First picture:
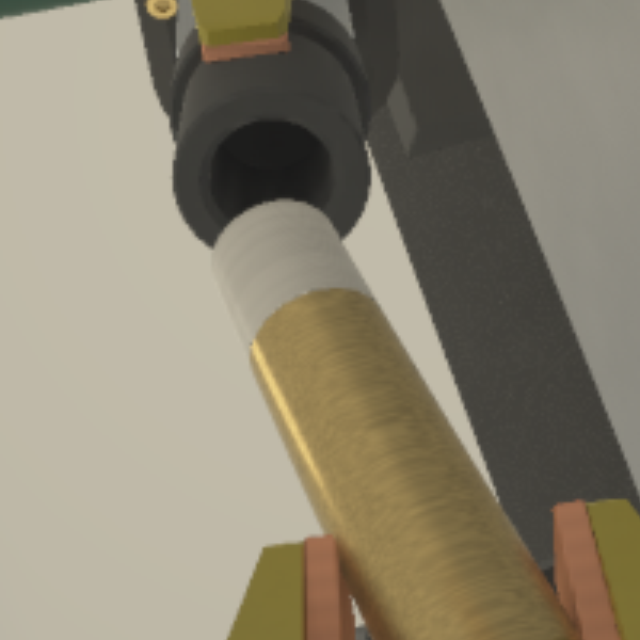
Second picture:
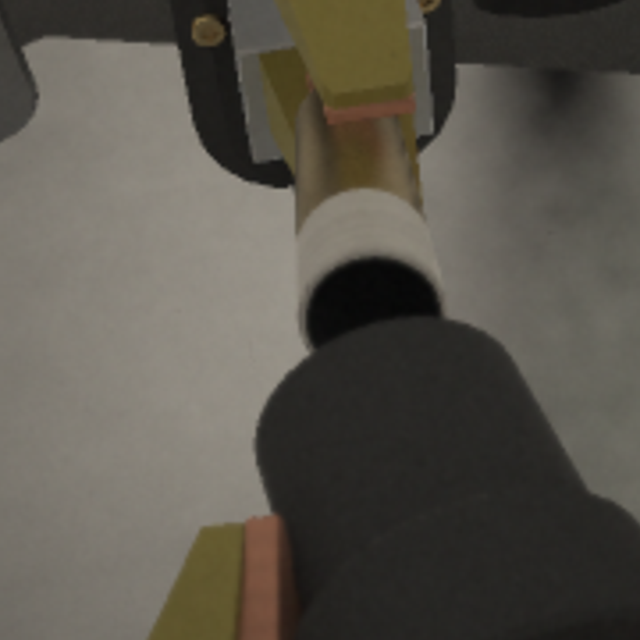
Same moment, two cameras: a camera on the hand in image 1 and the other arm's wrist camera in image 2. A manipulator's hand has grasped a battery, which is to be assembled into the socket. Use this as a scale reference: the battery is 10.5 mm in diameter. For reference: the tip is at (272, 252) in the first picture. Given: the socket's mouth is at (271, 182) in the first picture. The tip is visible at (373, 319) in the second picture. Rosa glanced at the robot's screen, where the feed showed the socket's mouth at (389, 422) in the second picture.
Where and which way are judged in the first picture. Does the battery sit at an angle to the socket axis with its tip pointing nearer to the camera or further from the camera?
Nearer
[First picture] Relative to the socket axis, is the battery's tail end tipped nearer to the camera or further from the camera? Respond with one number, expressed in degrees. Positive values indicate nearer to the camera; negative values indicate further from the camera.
-8.6
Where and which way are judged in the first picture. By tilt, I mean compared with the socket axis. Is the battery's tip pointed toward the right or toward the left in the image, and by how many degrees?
Toward the left, 15.2°
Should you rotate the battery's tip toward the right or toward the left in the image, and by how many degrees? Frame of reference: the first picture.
Toward the right, 15.2°
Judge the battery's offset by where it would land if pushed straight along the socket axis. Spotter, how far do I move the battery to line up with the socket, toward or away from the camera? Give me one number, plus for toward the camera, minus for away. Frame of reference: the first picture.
+1.8 mm
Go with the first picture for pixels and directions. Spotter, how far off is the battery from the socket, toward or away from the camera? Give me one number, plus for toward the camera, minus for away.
-1.8 mm
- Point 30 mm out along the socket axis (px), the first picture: (279, 375)
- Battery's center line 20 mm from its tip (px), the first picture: (357, 420)
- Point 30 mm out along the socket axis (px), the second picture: (286, 177)
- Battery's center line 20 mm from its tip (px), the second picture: (358, 213)
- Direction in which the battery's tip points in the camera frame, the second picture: [0.10, 0.23, -0.97]
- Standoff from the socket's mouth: 9.7 mm
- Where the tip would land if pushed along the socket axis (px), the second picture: (415, 411)
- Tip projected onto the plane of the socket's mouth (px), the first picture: (271, 200)
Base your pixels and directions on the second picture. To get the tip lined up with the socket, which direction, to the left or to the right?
Left
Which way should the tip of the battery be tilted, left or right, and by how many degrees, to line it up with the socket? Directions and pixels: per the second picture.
Right, 7.3 degrees
